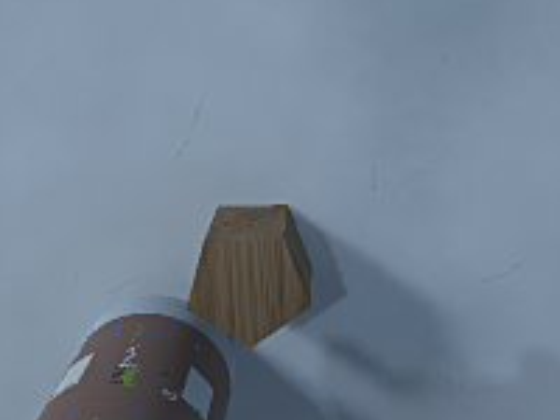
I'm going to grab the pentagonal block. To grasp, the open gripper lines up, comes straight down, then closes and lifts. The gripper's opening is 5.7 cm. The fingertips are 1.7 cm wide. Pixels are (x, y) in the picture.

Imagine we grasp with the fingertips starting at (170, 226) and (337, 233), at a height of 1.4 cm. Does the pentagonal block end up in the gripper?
Yes
